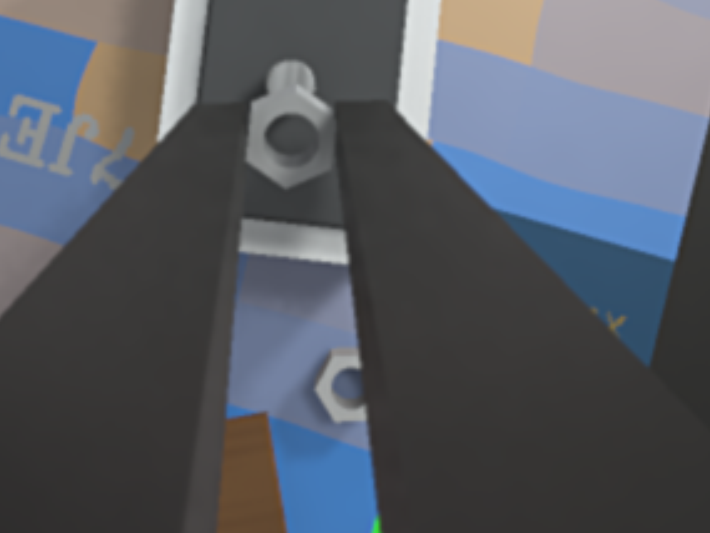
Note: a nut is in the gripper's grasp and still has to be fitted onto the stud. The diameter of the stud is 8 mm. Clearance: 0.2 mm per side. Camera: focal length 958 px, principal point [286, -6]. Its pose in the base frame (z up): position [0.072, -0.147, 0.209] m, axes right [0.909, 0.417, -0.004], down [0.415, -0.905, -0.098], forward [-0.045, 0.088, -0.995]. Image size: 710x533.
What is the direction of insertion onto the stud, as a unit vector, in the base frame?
[0.00, 0.00, -1.00]
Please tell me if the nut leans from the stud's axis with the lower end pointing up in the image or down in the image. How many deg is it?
Up, 12°
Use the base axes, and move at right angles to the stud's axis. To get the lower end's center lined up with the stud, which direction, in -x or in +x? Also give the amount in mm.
-x, 2.8 mm
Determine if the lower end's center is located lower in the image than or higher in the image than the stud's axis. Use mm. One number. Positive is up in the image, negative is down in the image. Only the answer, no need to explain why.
-6.9
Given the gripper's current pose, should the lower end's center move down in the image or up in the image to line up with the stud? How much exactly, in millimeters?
Up, 6.9 mm
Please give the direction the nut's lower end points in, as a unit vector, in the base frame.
[-0.11, 0.18, -0.98]
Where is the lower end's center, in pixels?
[290, 129]
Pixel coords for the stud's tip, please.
[290, 84]
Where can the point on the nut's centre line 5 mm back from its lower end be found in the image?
[291, 137]
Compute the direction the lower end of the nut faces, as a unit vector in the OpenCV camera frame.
[-0.02, -0.11, 0.99]
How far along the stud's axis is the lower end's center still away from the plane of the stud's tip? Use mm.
Hard to tell from nearly end-on: probably 0 to 13 mm. A side view would help.
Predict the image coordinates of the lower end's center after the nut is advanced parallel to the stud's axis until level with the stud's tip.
[290, 128]
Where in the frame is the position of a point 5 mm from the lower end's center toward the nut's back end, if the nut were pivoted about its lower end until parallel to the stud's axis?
[290, 130]
